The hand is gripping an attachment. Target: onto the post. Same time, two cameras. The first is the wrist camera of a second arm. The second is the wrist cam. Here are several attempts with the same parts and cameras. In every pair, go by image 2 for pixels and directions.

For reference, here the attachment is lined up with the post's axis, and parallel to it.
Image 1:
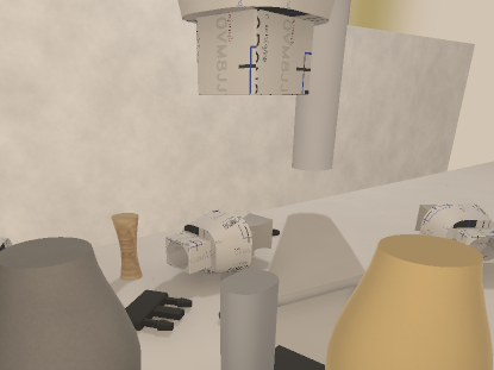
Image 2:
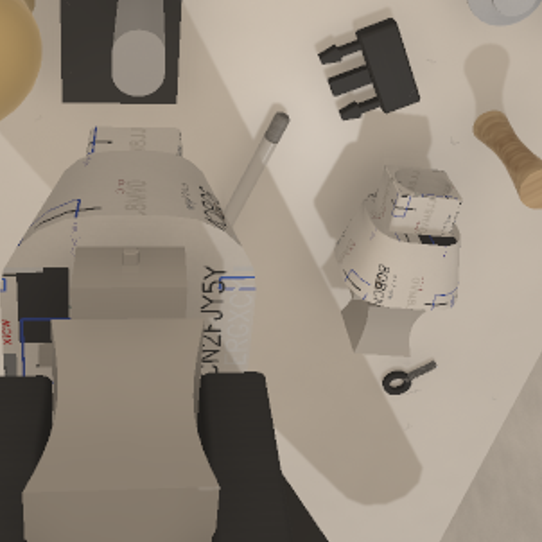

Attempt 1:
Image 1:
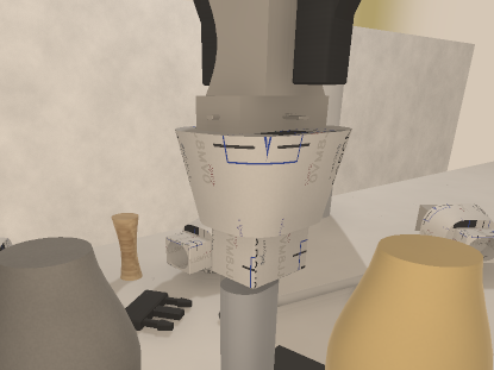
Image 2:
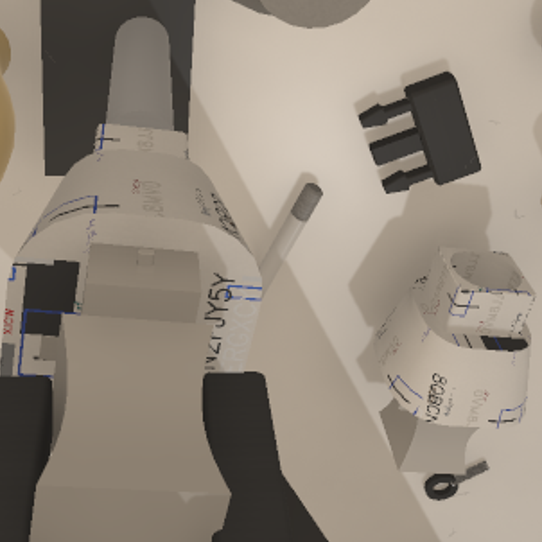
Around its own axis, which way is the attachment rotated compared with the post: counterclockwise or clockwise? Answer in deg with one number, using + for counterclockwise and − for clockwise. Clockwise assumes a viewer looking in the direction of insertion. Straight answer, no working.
-6
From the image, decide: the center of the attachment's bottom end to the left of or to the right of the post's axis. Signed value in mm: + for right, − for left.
-0.8
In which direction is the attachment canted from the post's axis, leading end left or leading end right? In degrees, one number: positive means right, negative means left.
0
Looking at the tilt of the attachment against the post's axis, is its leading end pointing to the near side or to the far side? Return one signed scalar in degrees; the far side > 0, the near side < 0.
0
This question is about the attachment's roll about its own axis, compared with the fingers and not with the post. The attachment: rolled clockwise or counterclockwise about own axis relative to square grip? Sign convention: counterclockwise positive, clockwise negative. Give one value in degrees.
-6
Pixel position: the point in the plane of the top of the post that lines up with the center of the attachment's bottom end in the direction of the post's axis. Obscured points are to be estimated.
(135,168)
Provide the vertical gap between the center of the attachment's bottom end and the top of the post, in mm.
3.6 mm

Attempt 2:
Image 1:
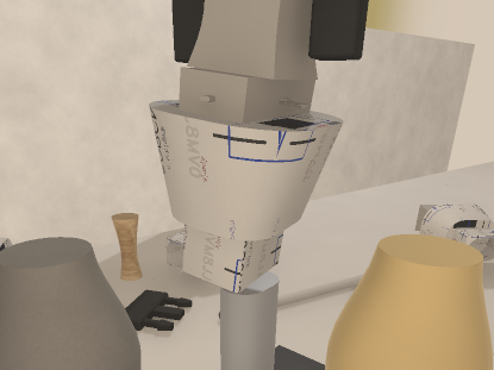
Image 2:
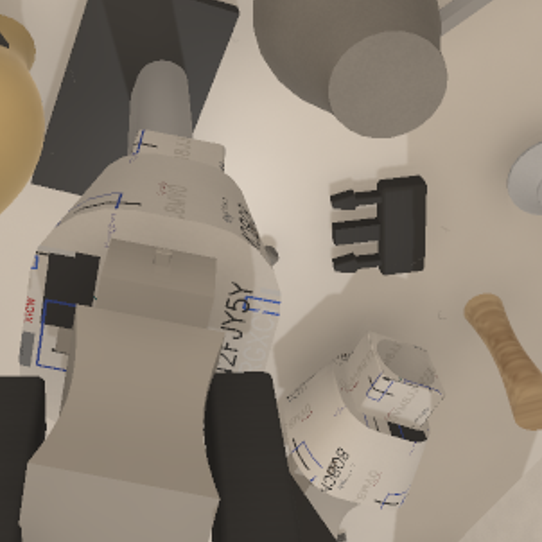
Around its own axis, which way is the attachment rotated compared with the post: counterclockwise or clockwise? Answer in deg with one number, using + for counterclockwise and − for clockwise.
9
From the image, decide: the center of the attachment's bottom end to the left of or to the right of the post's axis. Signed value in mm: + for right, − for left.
2.9
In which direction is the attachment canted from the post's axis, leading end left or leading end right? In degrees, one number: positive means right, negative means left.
7
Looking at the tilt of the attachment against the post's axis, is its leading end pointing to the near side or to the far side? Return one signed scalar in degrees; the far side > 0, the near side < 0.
3
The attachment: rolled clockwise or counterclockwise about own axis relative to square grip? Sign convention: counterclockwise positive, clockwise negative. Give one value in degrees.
-7
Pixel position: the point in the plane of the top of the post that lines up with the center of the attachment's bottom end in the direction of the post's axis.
(171,163)
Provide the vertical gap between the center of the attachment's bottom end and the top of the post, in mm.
9.4 mm

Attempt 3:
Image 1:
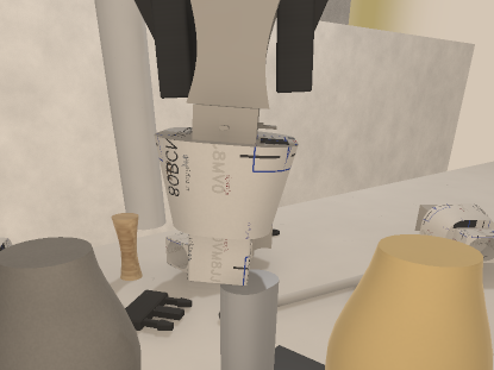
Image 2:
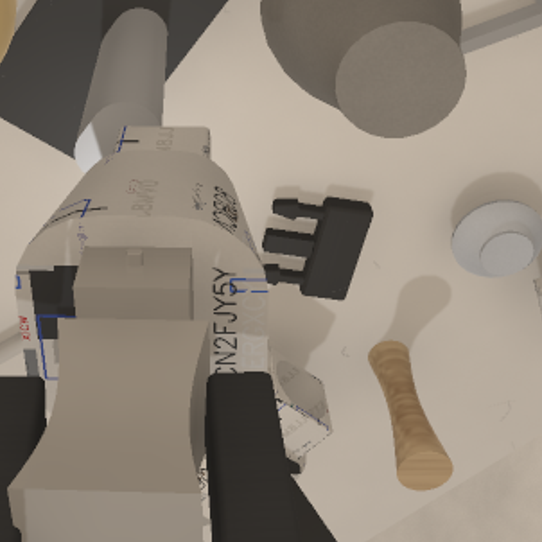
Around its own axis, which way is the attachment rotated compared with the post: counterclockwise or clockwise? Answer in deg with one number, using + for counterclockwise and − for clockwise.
36
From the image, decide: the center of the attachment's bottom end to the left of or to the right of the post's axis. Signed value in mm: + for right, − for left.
12.5
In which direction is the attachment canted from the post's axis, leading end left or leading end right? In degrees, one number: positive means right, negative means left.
4
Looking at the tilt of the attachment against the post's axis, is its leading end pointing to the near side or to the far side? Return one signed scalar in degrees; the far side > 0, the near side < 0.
-1
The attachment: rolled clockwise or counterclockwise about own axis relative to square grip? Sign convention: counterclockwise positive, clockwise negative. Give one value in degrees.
4
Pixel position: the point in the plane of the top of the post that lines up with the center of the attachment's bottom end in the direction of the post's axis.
(166,173)
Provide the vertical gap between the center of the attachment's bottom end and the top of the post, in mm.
0.8 mm
